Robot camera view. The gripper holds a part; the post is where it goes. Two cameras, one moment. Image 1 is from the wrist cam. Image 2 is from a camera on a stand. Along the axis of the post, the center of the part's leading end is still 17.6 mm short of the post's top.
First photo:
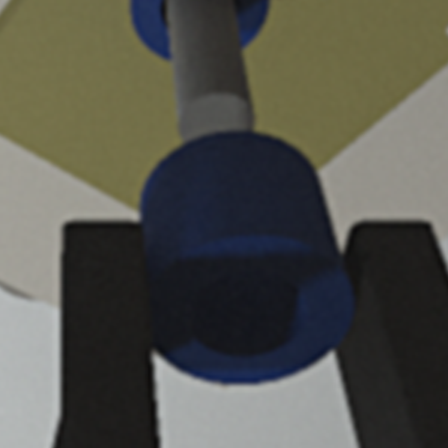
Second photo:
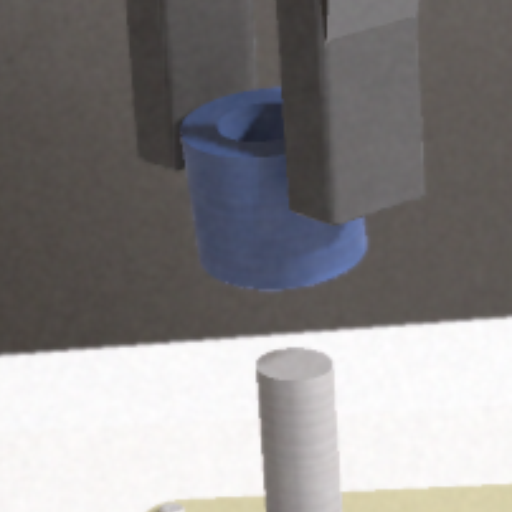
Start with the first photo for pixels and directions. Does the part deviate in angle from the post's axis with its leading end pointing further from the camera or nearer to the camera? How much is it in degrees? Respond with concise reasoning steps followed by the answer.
Leading end at (229, 205)
20 mm back along its center line: (246, 314)
If it were straight, that would be at (247, 325)
The difference has a component of 10.9 px nearer to the camera
At about 5.69 px/mm, that's 10.9 / 5.69 = 1.9 mm
Its rear end leans asin(1.9 / 20) = 5° that way, so its leading end points further from the camera
Final answer: Further, 5°
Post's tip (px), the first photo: (216, 125)
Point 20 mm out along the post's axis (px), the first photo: (230, 222)
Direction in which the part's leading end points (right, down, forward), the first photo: [0.05, -0.64, 0.77]
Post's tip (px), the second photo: (294, 363)
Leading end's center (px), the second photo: (282, 251)
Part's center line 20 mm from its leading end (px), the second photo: (264, 123)
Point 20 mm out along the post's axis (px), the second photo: (285, 234)
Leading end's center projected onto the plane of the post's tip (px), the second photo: (289, 365)
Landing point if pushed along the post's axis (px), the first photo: (217, 120)
